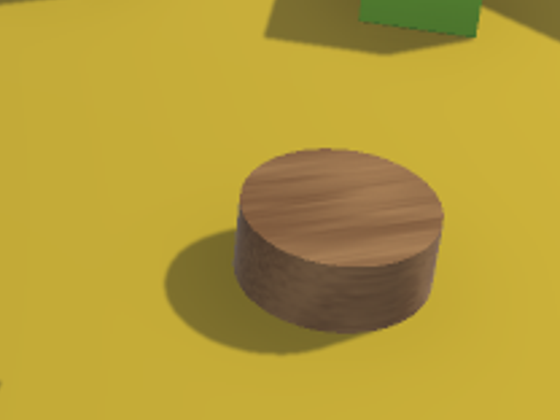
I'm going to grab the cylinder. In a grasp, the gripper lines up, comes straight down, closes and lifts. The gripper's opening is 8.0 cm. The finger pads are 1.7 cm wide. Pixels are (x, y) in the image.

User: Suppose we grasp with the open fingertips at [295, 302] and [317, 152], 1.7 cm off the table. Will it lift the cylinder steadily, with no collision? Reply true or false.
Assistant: true
